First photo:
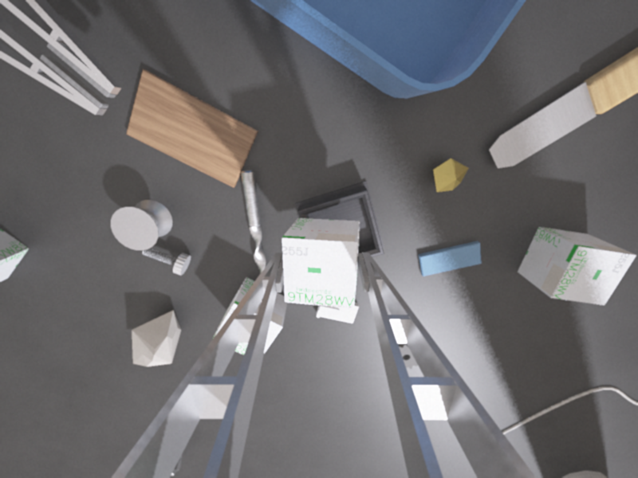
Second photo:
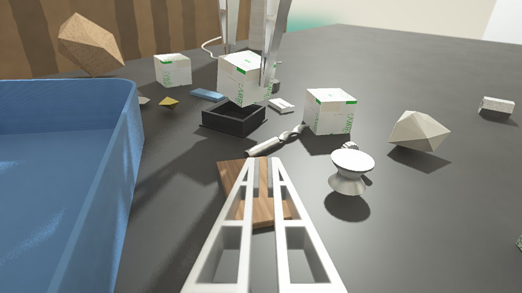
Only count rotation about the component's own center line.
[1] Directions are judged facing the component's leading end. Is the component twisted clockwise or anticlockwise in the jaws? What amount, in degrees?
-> 0 degrees
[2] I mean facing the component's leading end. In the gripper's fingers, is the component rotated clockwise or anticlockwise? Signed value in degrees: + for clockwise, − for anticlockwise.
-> 0
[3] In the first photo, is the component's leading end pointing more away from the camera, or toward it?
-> away
